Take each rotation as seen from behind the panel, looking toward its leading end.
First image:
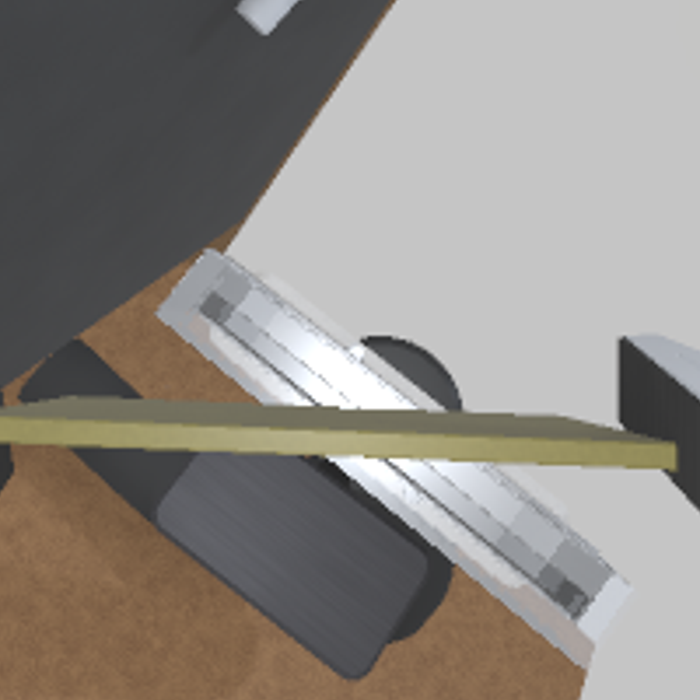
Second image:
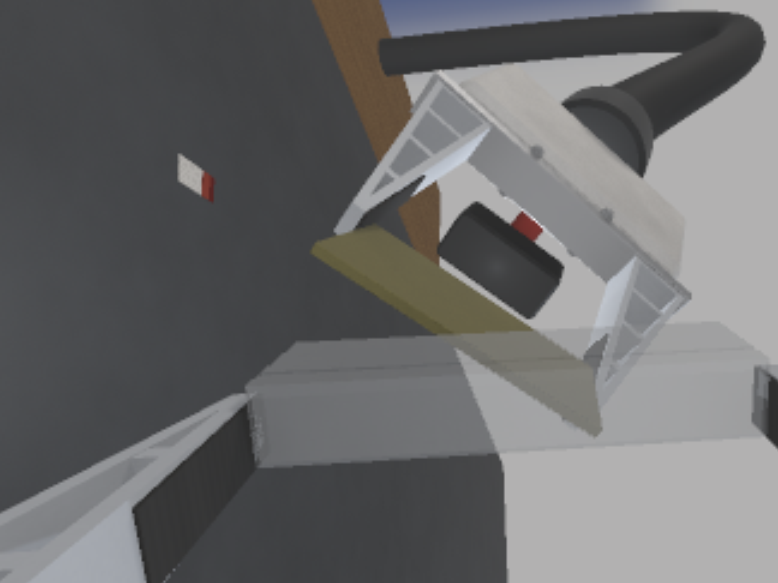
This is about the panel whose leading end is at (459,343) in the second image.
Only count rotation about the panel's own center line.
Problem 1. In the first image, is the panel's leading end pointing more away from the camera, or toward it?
Away
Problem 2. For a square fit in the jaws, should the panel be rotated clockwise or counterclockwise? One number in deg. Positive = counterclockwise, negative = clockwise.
7
